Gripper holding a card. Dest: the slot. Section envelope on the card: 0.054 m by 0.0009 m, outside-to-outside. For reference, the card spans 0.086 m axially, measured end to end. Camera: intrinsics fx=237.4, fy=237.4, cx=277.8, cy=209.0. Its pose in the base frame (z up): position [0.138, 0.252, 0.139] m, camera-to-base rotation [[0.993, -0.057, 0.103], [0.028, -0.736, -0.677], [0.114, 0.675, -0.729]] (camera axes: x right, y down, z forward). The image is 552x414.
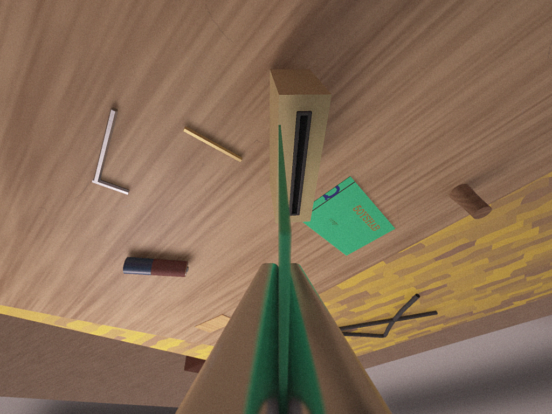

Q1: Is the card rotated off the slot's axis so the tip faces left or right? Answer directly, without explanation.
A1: Right
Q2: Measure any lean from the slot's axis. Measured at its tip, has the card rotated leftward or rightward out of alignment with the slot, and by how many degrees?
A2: Rightward, 2°
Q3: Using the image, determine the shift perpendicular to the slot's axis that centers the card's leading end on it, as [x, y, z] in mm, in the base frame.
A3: [11.1, -0.8, 0.0]
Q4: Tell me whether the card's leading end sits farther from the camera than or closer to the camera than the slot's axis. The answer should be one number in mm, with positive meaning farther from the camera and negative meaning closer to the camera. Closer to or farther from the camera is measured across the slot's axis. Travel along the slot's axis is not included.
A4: -3.7
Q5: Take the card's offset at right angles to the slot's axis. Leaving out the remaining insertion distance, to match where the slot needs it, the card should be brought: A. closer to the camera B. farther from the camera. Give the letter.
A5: B
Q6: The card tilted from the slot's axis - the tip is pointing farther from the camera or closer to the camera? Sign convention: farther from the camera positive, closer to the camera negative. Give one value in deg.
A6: +19
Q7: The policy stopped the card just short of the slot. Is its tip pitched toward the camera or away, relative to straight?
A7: Its tip is pitched away from the camera.
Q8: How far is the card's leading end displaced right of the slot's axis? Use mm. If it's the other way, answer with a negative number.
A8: -10.5
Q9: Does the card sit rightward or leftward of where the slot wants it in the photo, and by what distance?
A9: Leftward, 10.5 mm
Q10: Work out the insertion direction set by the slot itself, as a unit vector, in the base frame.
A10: [0.00, 0.00, -1.00]
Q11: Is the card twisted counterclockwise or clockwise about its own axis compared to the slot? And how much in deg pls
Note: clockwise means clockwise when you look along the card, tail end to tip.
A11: Counterclockwise, 1 deg
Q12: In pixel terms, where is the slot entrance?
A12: (298, 172)
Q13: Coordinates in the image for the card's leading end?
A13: (279, 188)
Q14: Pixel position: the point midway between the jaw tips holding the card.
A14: (280, 274)
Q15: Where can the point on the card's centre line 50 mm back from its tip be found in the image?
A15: (280, 253)
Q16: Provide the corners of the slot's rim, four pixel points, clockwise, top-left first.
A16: (300, 116), (308, 116), (297, 213), (291, 214)
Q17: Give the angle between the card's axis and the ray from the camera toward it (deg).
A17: 19 deg
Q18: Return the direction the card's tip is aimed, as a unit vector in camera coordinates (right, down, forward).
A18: [0.00, -0.42, 0.91]
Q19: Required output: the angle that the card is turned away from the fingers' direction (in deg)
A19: 0 deg
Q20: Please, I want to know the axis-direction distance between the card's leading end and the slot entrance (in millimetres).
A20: 12.7 mm
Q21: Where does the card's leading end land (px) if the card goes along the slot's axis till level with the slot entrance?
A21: (276, 172)
